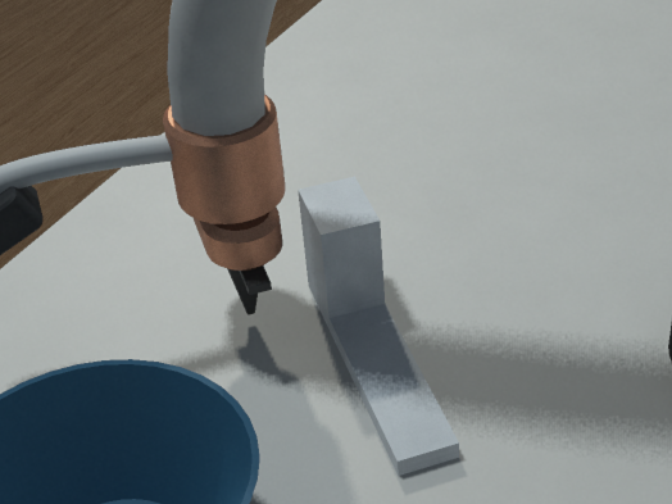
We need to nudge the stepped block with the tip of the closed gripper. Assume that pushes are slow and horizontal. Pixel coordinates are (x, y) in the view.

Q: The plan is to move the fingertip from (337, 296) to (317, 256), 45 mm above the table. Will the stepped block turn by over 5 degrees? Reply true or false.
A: true

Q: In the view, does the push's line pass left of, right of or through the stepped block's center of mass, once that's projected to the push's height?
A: Left of it

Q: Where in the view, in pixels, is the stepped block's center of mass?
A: (356, 290)

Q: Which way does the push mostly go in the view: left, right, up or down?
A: up
